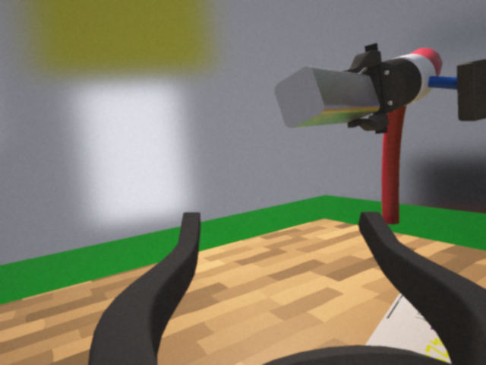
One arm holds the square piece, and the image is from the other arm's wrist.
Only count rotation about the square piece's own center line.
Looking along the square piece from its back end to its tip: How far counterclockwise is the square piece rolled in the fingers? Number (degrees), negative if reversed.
-15.9
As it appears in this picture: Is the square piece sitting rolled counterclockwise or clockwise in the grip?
Counterclockwise
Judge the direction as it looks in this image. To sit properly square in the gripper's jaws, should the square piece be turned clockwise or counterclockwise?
Clockwise
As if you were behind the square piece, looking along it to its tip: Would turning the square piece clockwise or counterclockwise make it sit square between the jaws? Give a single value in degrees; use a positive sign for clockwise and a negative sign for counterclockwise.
-15.9
